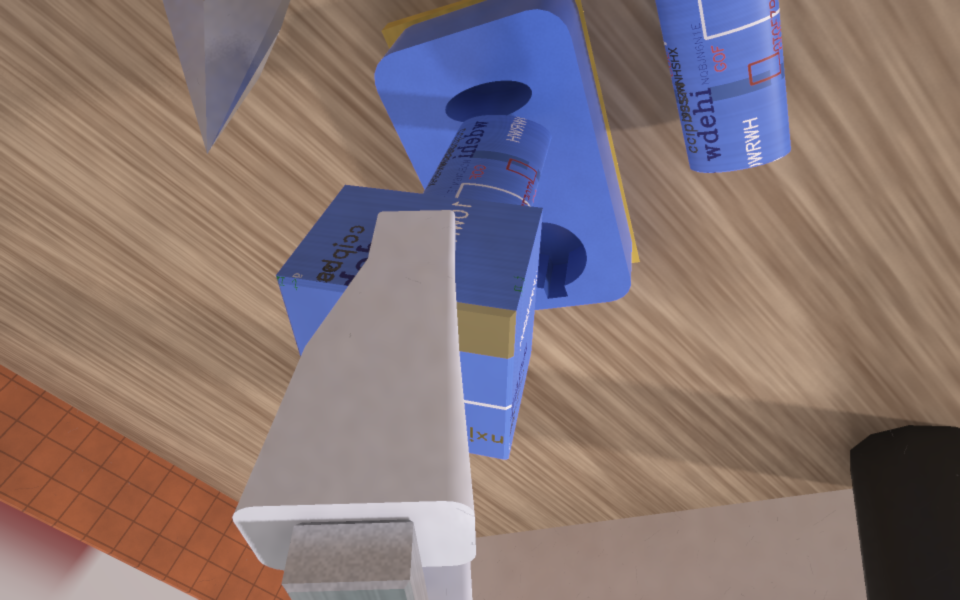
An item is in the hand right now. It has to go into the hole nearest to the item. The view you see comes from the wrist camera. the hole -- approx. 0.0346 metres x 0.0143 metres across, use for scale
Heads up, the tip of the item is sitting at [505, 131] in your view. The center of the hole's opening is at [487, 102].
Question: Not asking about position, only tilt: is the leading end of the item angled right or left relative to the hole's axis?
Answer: Right

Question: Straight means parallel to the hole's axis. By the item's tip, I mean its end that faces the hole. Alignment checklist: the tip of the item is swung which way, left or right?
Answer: right

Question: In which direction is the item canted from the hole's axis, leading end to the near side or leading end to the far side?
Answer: Far side

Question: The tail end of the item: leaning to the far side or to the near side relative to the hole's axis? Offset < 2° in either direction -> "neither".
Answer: Near side

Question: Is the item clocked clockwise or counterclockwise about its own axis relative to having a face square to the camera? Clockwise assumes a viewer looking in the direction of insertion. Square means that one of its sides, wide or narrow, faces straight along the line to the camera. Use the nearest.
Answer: Counterclockwise

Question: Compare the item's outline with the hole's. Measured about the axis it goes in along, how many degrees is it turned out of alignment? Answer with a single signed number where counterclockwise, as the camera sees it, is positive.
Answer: -19 degrees

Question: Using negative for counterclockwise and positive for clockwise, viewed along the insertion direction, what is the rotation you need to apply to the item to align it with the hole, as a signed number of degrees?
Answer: -19°

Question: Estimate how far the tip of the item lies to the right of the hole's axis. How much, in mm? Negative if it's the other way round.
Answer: 10.1

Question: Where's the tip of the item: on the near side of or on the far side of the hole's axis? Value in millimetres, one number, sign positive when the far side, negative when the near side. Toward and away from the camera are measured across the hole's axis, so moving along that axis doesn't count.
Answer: 2.5

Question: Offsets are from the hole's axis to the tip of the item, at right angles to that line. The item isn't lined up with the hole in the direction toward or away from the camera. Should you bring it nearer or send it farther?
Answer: Nearer
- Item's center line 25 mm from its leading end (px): [491, 164]
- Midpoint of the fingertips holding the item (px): [426, 314]
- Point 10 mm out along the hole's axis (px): [482, 114]
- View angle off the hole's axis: 28°
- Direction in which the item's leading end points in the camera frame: [0.22, -0.65, 0.73]
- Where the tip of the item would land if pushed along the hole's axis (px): [510, 118]
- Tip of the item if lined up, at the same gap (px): [481, 115]
